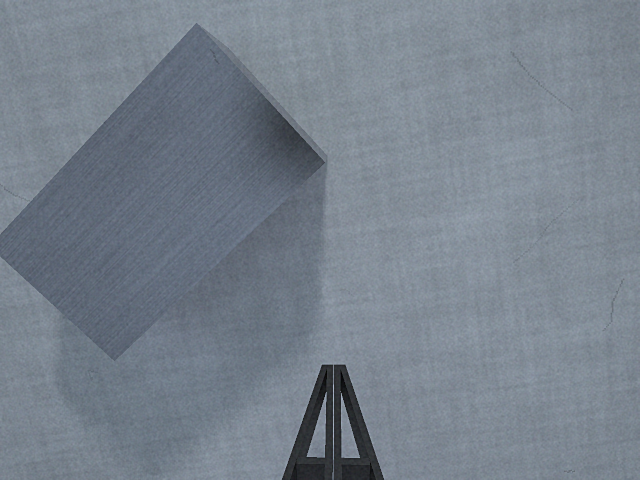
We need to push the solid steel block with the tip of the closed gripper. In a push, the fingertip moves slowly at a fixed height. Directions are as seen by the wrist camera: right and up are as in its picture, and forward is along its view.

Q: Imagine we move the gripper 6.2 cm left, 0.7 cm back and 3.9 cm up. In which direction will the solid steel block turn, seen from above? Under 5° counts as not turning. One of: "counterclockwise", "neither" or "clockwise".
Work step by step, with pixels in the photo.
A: The push goes from [333, 375] to [72, 220].
In the photo, it goes mostly left.
The center of mass is at [174, 196]. Projected to the push's height, it's at [168, 199].
The push's line passes below the center of mass.
Pushing left, below the center of mass, turns it clockwise.
Answer: clockwise

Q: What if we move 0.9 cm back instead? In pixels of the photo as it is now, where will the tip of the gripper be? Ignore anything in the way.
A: [334, 386]

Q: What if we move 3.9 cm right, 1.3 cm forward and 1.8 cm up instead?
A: [473, 298]
